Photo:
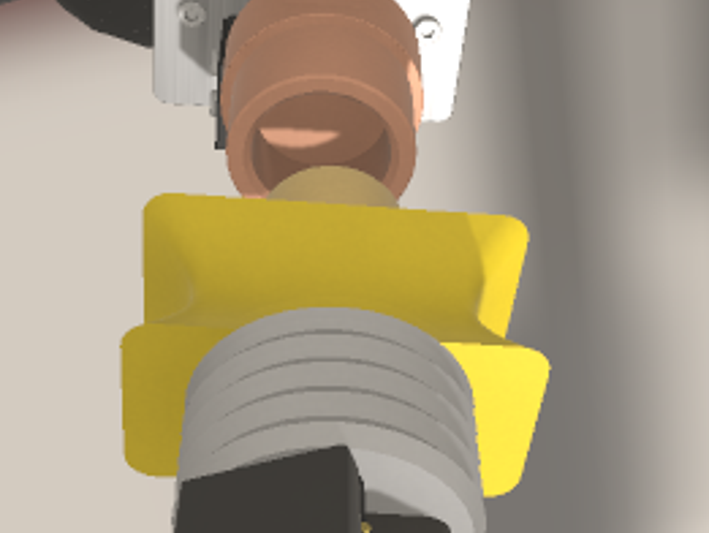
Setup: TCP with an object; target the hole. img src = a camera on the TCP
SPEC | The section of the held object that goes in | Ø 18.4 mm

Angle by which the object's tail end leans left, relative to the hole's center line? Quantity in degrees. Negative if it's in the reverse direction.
0

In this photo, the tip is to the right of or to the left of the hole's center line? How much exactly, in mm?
right, 1 mm

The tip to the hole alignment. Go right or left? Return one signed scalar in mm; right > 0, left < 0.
-1

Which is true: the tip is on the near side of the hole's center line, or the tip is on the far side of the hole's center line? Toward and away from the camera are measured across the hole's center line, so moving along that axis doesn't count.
far side
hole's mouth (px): (321, 158)
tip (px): (330, 222)
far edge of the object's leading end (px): (329, 275)
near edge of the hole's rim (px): (321, 98)
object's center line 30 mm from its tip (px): (329, 390)
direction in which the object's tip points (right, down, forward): [0.02, -0.70, 0.72]
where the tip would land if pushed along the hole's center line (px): (330, 167)
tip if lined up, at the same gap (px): (320, 214)
